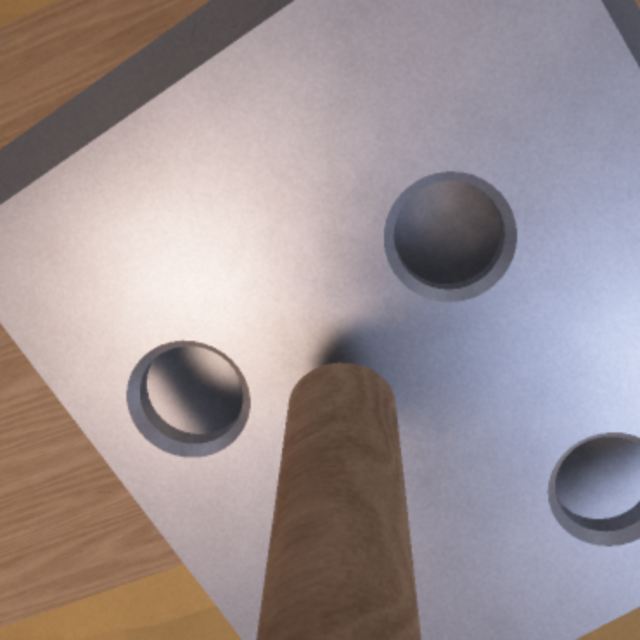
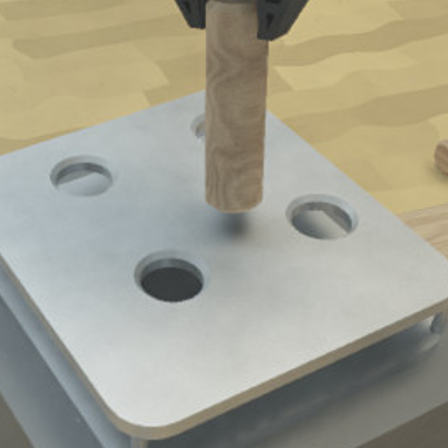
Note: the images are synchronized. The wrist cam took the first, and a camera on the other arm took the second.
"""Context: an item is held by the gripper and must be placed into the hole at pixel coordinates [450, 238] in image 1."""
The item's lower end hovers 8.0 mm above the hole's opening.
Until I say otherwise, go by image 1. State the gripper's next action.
Tilt the item's back end 2° left and 13° toward the camera, pivoting on its tip. Move the item 22.7 mm right and 28.6 mm toward the camera. Then guide it straight in.
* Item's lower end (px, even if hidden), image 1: [342, 400]
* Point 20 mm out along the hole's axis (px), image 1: [463, 261]
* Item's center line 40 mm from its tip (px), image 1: [339, 598]
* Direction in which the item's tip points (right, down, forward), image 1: [-0.02, -0.39, 0.92]
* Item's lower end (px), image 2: [233, 202]
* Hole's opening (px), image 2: [172, 275]
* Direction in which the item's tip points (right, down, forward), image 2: [0.05, 0.87, 0.49]
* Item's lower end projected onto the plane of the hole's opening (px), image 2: [231, 220]
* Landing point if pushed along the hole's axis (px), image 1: [345, 383]

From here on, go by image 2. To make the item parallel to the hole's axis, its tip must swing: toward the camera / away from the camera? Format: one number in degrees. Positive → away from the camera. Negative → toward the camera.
13

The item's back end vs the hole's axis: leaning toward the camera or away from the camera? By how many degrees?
Away, 13°
